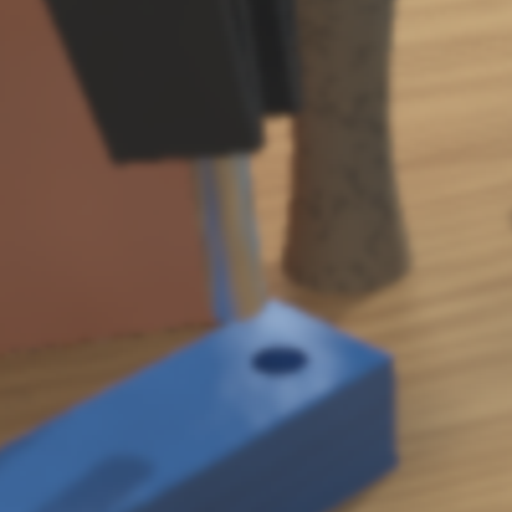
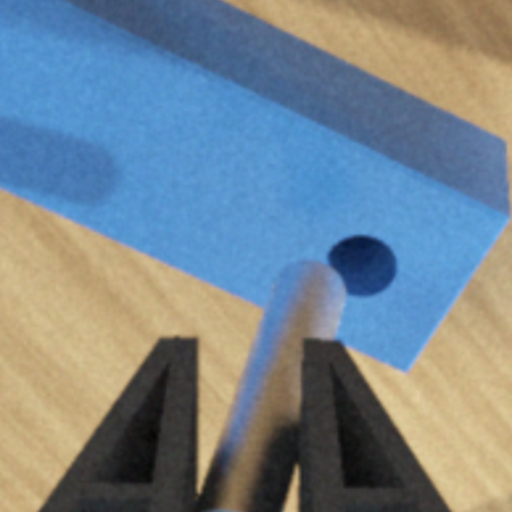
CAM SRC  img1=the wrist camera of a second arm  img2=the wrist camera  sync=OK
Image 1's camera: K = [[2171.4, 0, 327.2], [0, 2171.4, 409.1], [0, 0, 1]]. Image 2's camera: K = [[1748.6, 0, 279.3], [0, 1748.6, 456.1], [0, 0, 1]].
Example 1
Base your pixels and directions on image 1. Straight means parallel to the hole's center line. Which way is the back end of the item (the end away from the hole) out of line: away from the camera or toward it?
Toward it
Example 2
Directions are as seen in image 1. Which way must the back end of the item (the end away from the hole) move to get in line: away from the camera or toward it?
Away from the camera
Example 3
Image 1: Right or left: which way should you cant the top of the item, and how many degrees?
Right, 3 degrees
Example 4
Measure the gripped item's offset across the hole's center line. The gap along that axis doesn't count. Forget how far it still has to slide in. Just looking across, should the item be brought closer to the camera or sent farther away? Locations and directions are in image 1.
farther away
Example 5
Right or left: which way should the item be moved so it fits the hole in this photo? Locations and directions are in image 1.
right
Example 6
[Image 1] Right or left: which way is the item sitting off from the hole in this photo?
left
